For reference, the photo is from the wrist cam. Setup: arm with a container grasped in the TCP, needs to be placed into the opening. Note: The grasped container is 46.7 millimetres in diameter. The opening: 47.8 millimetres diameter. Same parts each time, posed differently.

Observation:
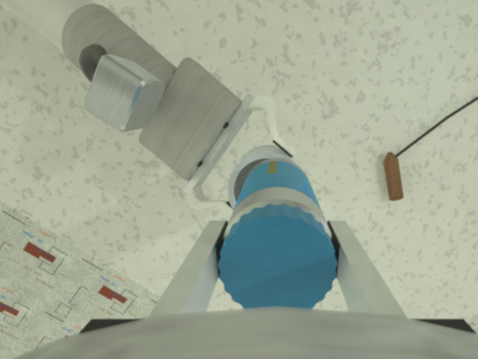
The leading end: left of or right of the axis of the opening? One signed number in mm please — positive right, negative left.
7.2
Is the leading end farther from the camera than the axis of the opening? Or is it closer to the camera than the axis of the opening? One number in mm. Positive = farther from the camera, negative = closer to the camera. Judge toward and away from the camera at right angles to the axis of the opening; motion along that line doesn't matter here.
-2.2
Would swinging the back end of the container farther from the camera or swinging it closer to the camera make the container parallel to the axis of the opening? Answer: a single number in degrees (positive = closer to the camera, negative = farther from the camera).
0
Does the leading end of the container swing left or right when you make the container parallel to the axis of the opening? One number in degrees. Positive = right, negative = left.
0

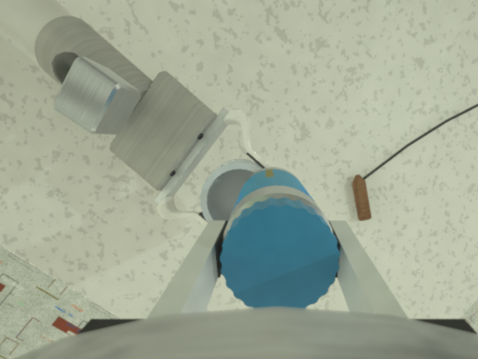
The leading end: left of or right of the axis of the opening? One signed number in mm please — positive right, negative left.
23.3
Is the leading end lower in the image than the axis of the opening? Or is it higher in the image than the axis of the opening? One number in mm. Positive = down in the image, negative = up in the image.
-2.2
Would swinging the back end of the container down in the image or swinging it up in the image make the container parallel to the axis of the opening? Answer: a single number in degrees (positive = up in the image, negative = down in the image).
1
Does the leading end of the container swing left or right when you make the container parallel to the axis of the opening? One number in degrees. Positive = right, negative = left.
-3

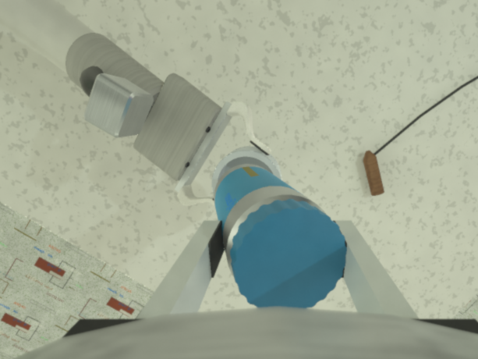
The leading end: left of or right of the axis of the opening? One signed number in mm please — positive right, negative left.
3.3
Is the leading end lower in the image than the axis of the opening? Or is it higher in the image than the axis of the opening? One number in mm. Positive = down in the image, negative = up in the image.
0.1
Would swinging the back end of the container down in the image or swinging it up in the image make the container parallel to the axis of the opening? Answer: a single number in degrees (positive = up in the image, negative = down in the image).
-1
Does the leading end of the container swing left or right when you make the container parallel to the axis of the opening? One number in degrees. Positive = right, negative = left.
15

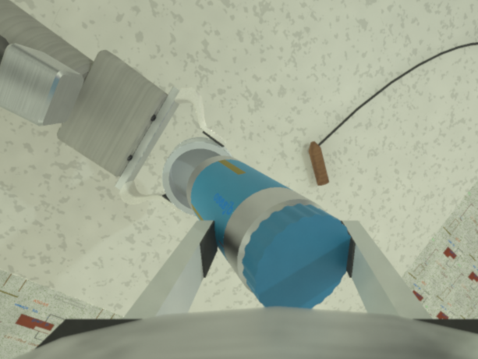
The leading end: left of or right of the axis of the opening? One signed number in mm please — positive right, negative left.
12.1
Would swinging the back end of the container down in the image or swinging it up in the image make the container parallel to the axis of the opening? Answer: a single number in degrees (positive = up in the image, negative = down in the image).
2
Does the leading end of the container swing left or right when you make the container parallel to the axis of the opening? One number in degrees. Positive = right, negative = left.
14
